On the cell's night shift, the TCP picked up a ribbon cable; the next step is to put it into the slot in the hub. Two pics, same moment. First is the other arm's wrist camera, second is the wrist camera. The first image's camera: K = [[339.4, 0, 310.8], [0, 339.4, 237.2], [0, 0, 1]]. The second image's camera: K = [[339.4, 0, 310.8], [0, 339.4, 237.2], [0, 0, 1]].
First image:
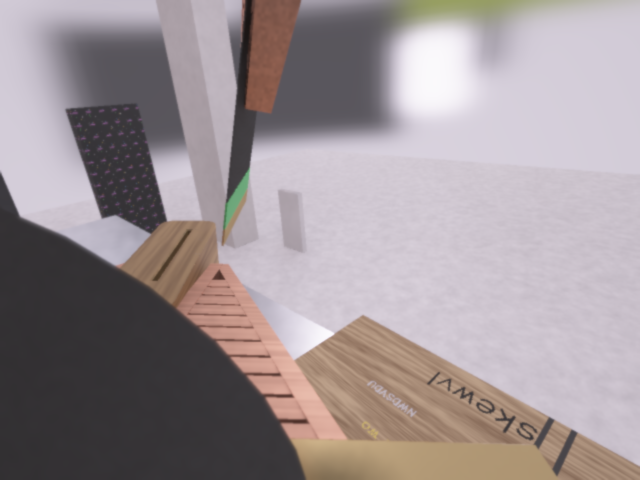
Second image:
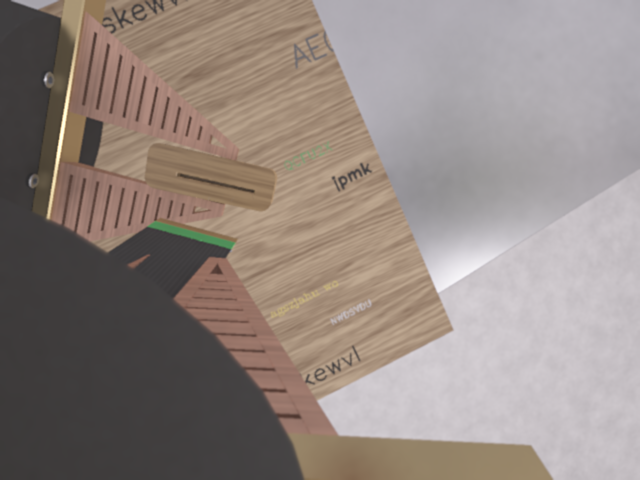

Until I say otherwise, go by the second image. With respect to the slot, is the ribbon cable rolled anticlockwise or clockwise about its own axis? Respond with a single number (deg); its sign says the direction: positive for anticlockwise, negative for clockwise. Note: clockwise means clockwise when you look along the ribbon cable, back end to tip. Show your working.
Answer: Across its tip, its midline runs from (162, 218) to (235, 238)
Matched to the slot, that would run from (162, 220) to (236, 236)
So it's rolled about 3° clockwise
Answer: -3

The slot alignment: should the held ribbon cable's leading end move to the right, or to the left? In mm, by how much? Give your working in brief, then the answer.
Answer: Tip at (199, 228), slot at (215, 183)
Gap along the axis ≈ 9.3 mm
Pushed straight in, it lands at (205, 224)
Its miss has a component of 12.5 px to the left
Scale that way ≈ 2.66 px/mm
Offset = 12.5 / 2.66 = 4.7 mm
Answer: Right, 4.7 mm

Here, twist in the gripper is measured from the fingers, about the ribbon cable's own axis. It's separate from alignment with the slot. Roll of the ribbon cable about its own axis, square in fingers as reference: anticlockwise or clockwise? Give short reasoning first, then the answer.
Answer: Across its tip, its midline runs from (162, 218) to (235, 238)
Square in the fingers, that would run from (162, 226) to (236, 230)
So it's rolled about 13° clockwise
Answer: Clockwise

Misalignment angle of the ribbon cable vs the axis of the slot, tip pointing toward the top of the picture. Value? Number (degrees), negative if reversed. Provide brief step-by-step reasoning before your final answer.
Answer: Tip at (199, 228)
30 mm back along its center line: (164, 262)
If it were straight, that would be at (170, 247)
The difference has a component of 15.7 px toward the bottom of the picture
At about 3.55 px/mm, that's 15.7 / 3.55 = 4.4 mm
Its back end leans asin(4.4 / 30) = 8° that way, so its tip points toward the top of the picture
Answer: +8

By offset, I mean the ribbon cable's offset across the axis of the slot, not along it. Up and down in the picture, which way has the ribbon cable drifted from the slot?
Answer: Down

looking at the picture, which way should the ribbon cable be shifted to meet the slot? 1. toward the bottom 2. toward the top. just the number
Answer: 2

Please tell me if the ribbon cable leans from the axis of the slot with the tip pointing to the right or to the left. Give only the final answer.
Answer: Right
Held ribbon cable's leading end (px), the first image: (235, 220)
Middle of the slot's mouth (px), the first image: (174, 251)
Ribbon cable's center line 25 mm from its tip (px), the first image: (247, 117)
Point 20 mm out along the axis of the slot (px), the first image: (163, 175)
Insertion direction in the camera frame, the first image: [-0.03, 0.91, 0.41]
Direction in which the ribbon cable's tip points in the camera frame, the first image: [-0.20, 0.88, 0.43]
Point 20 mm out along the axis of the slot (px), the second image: (202, 185)
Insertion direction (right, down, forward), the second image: [-0.06, -0.19, 0.98]
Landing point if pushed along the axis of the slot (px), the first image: (237, 253)

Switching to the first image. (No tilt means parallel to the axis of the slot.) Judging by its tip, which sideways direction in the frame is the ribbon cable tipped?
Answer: Left

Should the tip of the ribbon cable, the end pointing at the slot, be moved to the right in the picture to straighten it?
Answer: Yes

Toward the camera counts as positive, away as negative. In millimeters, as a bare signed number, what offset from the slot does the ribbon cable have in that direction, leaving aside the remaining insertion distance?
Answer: 5.3

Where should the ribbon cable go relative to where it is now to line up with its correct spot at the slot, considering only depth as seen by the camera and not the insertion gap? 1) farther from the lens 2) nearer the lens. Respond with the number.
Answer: 1
